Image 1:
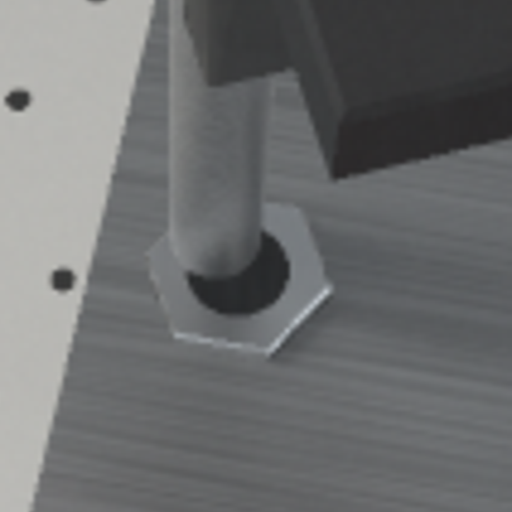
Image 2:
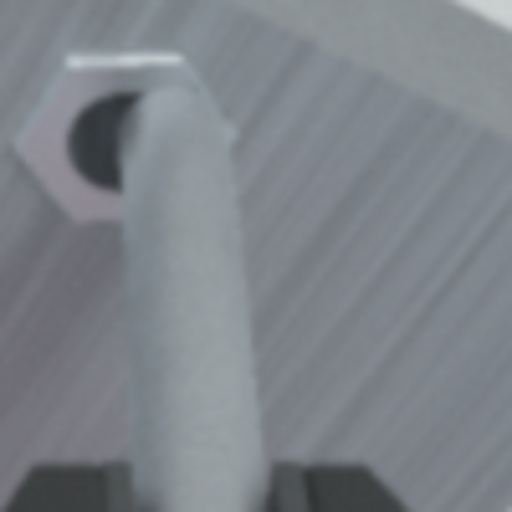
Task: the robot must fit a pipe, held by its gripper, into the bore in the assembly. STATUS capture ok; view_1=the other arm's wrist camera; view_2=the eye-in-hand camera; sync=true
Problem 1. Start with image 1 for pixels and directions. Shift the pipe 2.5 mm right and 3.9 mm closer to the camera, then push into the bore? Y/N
No. Tilt the pipe's tail end 2 degrees farther from the camera, pivoting on its tip. Then make that move, and guide it straight in.
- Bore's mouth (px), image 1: (237, 270)
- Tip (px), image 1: (215, 236)
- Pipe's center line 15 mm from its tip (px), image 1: (218, 167)
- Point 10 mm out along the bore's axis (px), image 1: (239, 223)
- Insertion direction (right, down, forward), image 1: [0.03, 0.29, 0.96]
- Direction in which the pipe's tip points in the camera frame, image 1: [0.01, 0.26, 0.97]
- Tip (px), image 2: (174, 133)
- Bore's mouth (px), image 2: (126, 143)
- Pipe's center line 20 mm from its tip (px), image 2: (183, 261)
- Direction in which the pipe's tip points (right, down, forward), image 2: [0.07, -0.67, 0.74]
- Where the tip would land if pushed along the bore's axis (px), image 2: (174, 131)
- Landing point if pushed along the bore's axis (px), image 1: (215, 238)
